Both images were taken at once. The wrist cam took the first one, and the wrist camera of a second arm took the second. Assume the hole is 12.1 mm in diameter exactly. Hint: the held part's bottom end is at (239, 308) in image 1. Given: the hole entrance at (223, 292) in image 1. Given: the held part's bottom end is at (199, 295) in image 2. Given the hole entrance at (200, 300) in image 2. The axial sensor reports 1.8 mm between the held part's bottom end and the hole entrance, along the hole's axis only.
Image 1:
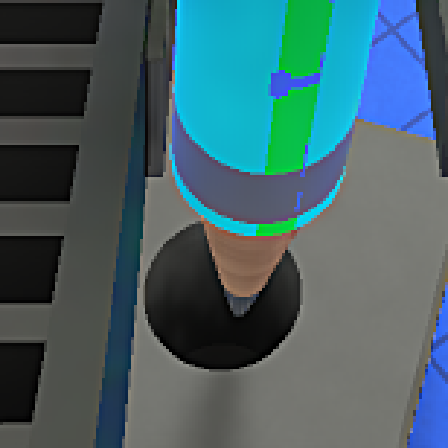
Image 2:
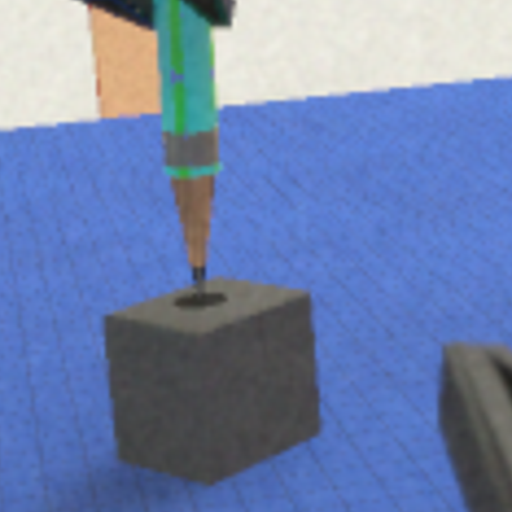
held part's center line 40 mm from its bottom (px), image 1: (271, 53)
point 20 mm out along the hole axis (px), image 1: (224, 179)
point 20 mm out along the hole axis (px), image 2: (191, 208)
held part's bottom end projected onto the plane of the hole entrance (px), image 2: (200, 303)
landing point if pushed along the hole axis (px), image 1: (238, 317)
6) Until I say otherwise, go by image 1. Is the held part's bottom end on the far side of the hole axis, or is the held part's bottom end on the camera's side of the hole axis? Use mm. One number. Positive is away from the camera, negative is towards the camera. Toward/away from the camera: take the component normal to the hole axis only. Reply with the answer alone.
-2.0
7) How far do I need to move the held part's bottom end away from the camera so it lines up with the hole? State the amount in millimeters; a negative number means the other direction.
2.0
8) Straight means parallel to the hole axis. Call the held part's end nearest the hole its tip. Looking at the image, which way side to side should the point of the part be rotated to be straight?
Right
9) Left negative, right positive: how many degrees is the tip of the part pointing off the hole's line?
-2°
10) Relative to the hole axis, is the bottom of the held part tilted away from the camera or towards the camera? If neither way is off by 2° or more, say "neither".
neither
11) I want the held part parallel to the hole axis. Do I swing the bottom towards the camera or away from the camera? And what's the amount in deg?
0°
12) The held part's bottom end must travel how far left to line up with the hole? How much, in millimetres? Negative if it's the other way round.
1.2
